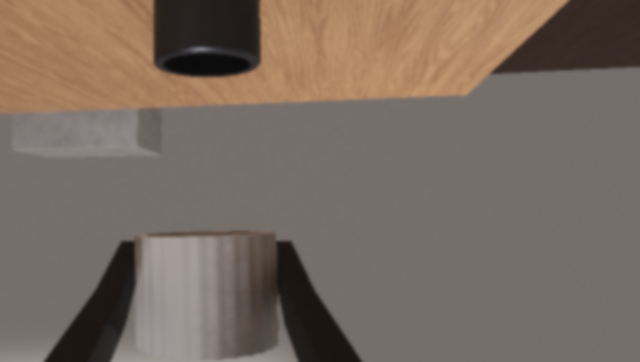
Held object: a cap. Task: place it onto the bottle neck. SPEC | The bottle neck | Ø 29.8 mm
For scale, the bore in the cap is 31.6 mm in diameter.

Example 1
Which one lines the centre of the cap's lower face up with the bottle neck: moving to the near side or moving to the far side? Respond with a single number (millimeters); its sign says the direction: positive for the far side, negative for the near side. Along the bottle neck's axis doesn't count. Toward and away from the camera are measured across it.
9.6

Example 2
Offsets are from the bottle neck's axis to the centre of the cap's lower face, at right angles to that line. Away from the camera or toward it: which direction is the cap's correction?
Away from the camera.

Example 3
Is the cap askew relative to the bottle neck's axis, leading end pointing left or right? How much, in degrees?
left, 1°

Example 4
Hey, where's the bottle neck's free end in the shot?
x=206, y=65

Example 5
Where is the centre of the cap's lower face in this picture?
x=205, y=233

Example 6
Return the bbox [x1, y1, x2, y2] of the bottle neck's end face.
[155, 50, 258, 77]

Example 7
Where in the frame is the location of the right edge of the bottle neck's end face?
x=258, y=65

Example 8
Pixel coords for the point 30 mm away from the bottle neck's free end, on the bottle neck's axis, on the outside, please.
x=206, y=173

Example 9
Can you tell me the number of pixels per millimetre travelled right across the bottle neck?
3.6

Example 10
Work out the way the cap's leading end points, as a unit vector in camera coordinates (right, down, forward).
[-0.02, -1.00, 0.07]

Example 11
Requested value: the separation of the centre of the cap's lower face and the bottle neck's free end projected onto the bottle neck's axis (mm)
46.0 mm

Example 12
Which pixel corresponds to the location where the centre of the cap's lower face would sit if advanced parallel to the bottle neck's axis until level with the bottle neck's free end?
x=205, y=55
